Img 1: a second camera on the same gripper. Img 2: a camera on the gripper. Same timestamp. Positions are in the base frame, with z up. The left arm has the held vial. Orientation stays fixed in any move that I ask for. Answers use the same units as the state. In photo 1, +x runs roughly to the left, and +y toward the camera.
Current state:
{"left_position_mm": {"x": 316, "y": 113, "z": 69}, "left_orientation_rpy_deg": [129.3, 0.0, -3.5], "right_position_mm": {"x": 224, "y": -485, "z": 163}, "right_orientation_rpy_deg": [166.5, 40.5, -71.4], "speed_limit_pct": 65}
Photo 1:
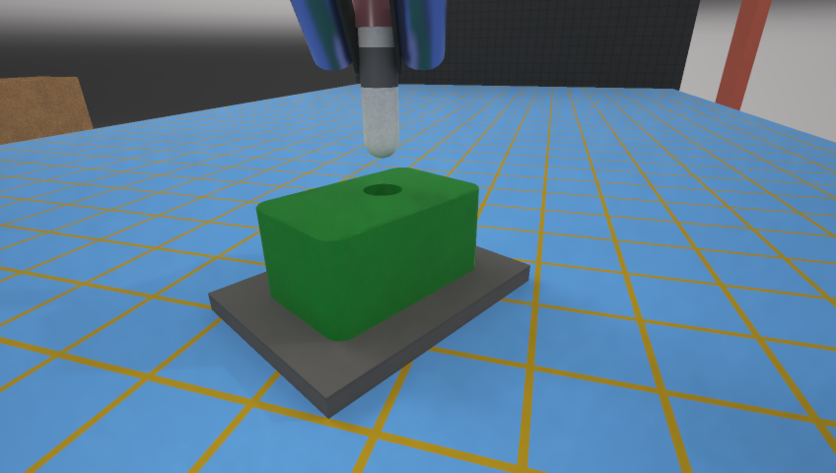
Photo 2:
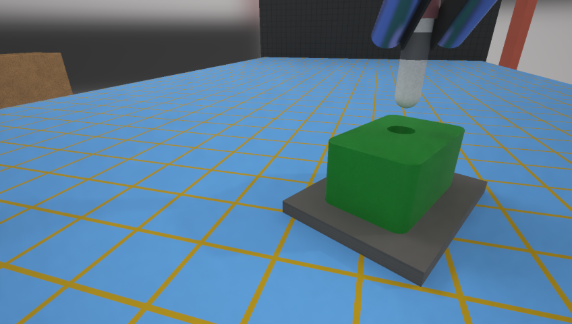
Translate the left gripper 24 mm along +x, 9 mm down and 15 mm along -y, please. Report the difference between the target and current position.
{"x": 24, "y": -15, "z": -9}
